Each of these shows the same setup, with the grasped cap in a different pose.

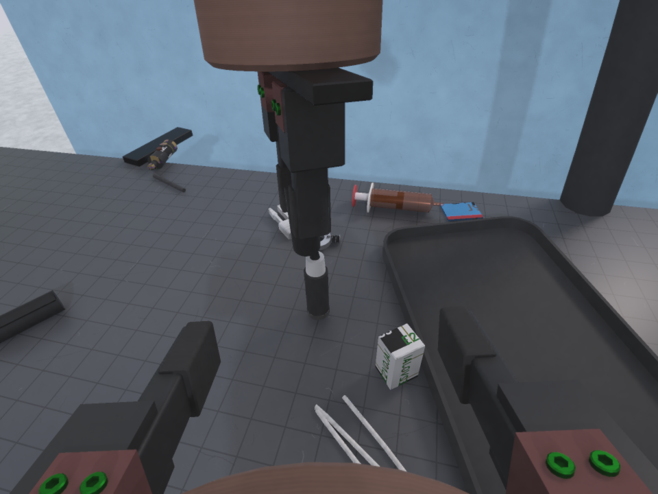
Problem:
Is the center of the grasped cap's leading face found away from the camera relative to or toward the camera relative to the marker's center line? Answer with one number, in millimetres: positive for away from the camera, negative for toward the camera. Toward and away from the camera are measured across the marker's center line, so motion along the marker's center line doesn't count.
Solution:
-1.0

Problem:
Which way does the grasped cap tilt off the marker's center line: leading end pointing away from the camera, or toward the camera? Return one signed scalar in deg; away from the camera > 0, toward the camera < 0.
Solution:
8.8

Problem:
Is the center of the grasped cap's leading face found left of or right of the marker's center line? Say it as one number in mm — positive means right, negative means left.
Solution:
-4.4

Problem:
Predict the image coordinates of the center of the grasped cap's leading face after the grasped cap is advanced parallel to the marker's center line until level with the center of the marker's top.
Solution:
[307, 249]

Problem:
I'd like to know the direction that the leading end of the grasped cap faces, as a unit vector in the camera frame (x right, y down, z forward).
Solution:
[0.04, 0.64, 0.76]

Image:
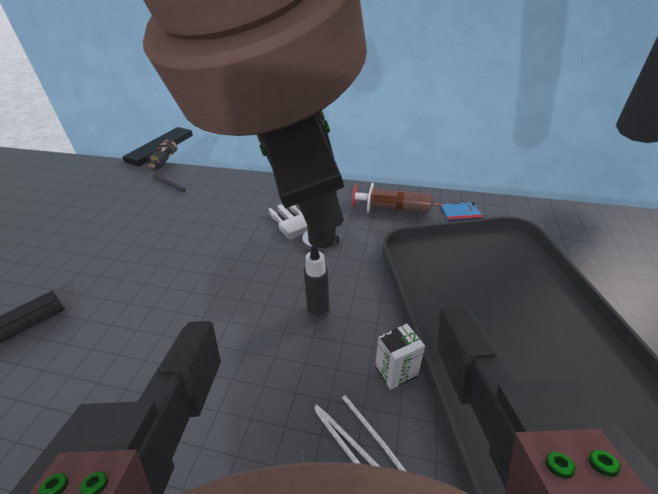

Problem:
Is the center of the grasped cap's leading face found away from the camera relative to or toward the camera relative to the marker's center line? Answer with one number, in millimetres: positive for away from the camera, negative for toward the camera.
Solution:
0.3

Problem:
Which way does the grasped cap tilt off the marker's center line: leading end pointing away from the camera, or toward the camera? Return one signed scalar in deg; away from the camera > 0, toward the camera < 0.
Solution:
2.5

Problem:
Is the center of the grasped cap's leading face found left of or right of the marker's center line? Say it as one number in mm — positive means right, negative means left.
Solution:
5.0

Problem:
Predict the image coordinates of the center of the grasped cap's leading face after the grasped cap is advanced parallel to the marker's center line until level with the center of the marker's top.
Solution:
[322, 246]

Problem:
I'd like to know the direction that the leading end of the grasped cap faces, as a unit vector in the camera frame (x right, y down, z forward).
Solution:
[0.02, 0.72, 0.69]

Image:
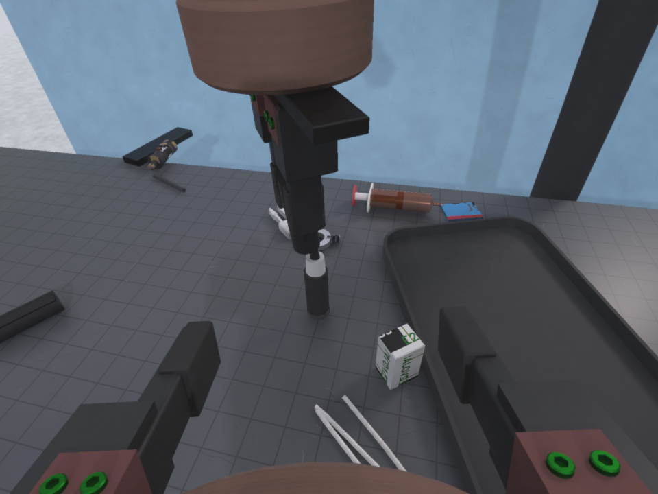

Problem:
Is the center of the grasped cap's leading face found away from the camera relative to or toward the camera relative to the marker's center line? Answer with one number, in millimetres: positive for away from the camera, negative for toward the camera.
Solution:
1.9

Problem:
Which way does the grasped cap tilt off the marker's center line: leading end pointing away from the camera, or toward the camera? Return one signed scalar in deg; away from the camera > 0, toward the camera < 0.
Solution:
2.9

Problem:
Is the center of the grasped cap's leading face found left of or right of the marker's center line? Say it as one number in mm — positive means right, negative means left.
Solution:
-4.5

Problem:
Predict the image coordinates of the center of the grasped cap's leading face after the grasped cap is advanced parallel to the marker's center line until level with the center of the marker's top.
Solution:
[306, 246]

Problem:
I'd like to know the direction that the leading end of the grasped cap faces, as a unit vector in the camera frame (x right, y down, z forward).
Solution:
[0.11, 0.71, 0.69]

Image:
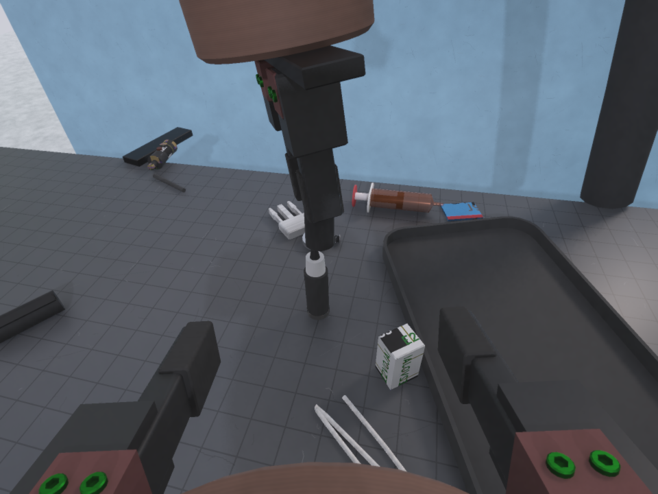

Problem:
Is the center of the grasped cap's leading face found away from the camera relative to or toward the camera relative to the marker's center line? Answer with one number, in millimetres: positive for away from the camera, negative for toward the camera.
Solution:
-7.9

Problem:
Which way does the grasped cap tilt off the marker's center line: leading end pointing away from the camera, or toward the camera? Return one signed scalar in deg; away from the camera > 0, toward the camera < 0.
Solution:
-9.0

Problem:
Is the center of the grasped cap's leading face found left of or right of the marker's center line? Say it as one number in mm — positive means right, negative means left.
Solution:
3.4

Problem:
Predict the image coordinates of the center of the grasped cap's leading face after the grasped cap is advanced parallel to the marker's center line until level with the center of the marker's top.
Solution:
[320, 256]

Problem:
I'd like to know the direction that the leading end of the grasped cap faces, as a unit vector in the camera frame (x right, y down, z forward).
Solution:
[0.02, 0.85, 0.53]

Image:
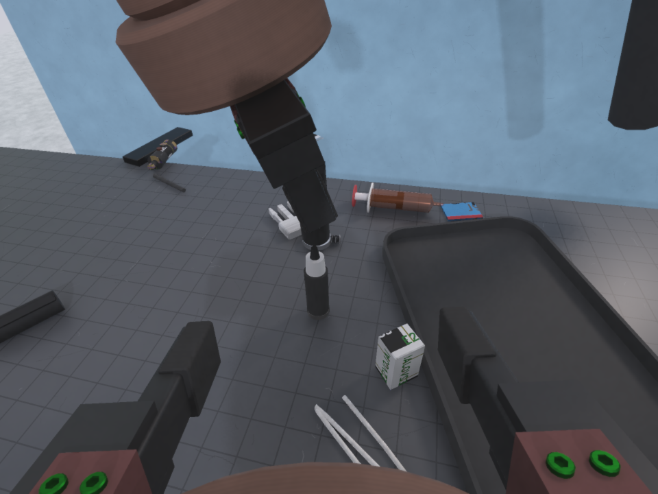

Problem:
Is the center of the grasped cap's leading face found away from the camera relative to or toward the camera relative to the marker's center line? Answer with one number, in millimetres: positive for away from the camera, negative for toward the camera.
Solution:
0.7

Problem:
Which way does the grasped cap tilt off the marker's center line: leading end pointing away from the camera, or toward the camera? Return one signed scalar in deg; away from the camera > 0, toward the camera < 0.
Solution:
7.7

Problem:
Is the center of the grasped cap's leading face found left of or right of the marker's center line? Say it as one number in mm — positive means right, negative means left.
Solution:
1.4

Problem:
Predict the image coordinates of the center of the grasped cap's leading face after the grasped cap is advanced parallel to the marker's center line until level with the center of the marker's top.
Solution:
[316, 246]

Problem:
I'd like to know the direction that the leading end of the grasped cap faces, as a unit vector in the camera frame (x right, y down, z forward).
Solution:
[0.06, 0.66, 0.75]

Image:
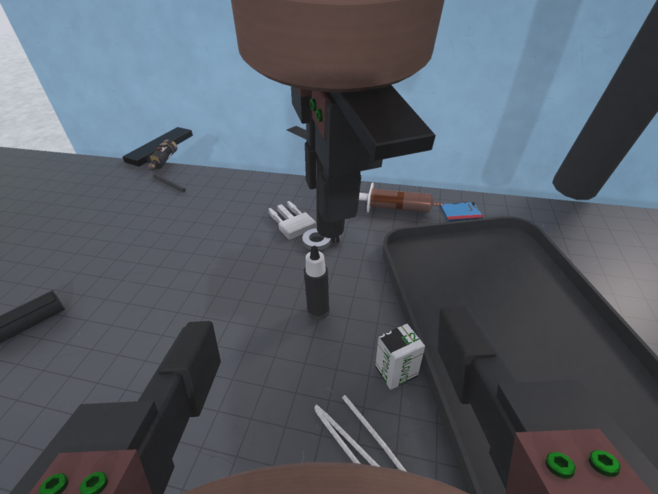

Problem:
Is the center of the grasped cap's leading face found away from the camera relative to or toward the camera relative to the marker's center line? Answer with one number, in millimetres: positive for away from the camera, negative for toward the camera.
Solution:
5.0

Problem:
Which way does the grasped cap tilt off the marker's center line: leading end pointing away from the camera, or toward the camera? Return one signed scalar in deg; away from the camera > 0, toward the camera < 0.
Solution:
8.7

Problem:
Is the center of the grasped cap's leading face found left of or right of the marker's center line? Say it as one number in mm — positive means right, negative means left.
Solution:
10.1

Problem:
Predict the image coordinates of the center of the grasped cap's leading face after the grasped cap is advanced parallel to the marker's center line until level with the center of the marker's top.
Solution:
[330, 241]

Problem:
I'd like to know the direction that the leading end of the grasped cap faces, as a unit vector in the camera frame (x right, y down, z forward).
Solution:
[-0.01, 0.65, 0.76]

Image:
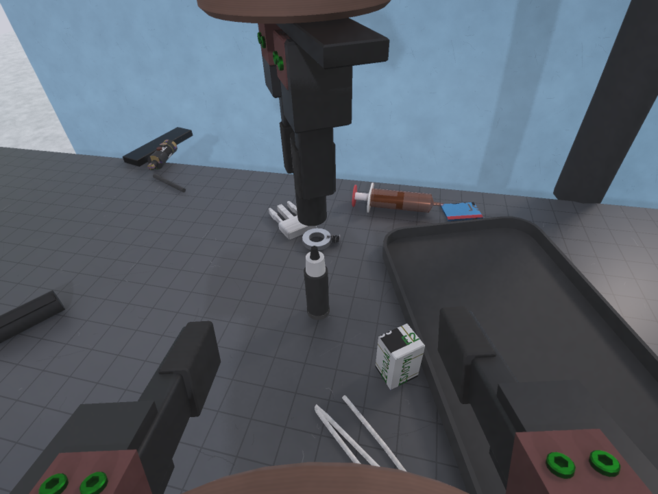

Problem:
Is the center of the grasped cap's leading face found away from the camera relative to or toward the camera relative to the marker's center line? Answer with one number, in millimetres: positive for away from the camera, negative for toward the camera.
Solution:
0.0

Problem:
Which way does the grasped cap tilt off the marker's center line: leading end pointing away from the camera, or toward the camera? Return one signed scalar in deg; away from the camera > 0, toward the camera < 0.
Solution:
0.0

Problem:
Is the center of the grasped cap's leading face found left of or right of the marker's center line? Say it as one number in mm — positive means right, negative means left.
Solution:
0.0

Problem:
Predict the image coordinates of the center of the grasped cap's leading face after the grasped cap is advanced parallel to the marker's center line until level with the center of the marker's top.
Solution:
[314, 247]

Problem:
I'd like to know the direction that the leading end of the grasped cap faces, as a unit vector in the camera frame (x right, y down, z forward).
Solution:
[0.03, 0.75, 0.66]

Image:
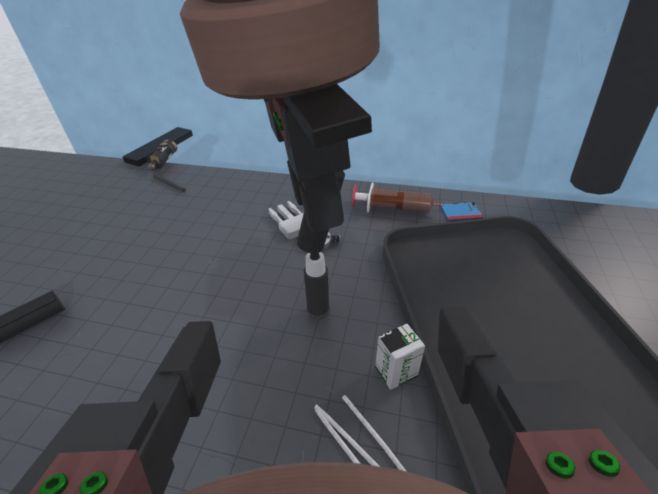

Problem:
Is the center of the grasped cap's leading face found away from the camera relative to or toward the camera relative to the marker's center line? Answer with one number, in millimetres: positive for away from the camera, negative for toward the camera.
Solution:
-0.6

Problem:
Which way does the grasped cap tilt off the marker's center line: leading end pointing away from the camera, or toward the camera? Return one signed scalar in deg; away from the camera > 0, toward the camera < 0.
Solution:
-4.1

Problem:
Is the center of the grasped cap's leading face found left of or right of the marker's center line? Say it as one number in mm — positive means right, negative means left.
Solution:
-2.4

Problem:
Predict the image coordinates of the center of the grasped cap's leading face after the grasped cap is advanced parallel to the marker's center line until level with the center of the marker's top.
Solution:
[310, 248]

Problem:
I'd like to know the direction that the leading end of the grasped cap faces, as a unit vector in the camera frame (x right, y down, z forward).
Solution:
[-0.23, 0.79, 0.57]
